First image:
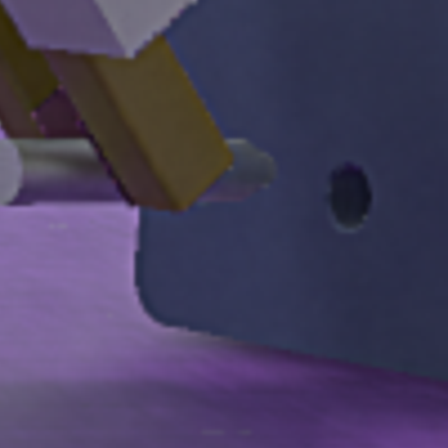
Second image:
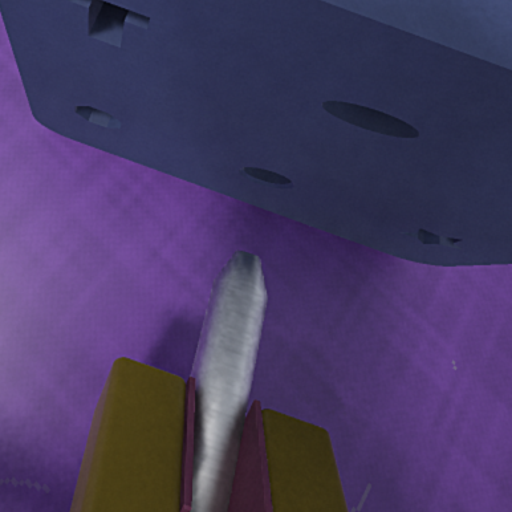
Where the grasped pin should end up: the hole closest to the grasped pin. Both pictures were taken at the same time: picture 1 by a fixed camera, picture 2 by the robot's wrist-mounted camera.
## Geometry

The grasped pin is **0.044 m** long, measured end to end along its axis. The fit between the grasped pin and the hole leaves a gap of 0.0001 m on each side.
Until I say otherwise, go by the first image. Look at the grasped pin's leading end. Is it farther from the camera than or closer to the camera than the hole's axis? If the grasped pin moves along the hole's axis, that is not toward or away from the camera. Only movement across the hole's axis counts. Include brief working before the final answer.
The first image: tip at (267, 170), hole at (347, 197)
The second image: tip at (247, 254), hole at (266, 178)
Let g be the gap along the axis, d the offset away from the first image's camera, and s the offset downward in the first image
s ≈ -4.0 mm
In the first image it looks 11.1 mm out along the axis: 0.75 g + 0.66 d = 11.1
In the second image it looks -0.3 mm across the axis (right is positive): -0.98 d - 0.18 s = -0.3
Solving: g = 13.9 mm, d = 1.0 mm
Final answer: Farther

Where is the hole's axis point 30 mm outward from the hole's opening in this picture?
(179, 200)

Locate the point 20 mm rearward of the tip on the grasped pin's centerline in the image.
(152, 170)

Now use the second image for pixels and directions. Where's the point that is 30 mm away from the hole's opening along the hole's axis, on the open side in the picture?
(225, 368)

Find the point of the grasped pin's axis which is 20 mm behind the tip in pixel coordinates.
(215, 402)

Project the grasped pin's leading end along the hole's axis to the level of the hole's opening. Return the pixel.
(265, 171)

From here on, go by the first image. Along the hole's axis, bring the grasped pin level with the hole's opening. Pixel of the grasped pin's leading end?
(342, 169)
